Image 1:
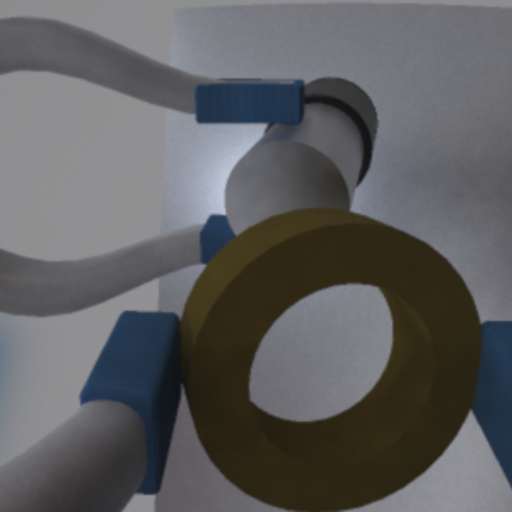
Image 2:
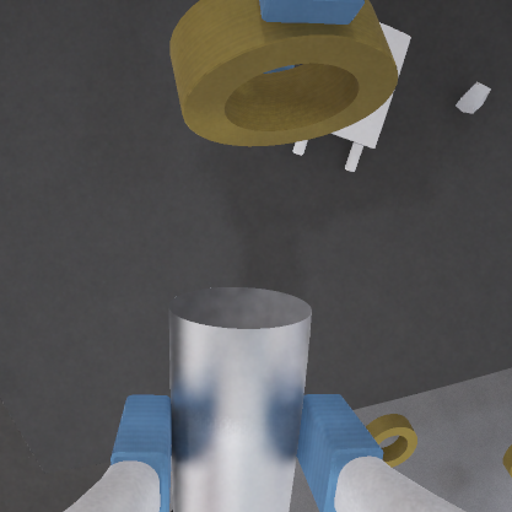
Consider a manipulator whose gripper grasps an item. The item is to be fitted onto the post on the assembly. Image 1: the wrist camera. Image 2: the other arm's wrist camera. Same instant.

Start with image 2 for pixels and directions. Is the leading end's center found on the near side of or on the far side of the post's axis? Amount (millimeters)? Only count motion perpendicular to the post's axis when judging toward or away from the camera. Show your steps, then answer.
Image 2: leading end at [292, 100], post at [240, 305]
Image 1: leading end at [314, 343], post at [286, 203]
Let g be the gap along the axis, d the offset away from image 2's camera, and s the offset to the right in image 2
s ≈ 8.6 mm
In image 2 it looks 39.1 mm out along the axis: 0.96 g + 0.29 d - 0.01 s = 39.1
In image 1 it looks 14.1 mm across the axis (right is positive): 0.95 d + 0.3 s = 14.1
Solving: g = 37.2 mm, d = 12.1 mm
Final answer: 12.1 mm to the far side
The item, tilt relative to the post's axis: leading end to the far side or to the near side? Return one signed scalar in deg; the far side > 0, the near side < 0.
-22
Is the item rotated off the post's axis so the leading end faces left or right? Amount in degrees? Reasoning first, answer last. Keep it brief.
Leading end at [292, 100]
10 mm back along its center line: [280, 58]
If it were straight, that would be at [292, 50]
The difference has a component of 11.6 px left
At about 5.25 px/mm, that's 11.6 / 5.25 = 2.2 mm
Its back end leans asin(2.2 / 10) = 13° that way, so its leading end points right
Final answer: 13° right
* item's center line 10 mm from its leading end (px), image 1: [334, 366]
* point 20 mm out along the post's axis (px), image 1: [267, 236]
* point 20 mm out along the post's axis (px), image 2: [242, 191]
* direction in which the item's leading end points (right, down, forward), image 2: [0.16, 0.99, -0.01]
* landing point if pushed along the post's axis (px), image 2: [286, 290]
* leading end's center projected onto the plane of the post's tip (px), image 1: [336, 256]
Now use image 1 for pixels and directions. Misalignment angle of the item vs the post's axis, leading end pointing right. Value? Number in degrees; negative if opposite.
-19
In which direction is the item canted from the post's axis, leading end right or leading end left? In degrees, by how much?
19° left
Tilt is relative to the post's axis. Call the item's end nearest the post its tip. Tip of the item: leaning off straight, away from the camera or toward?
Away
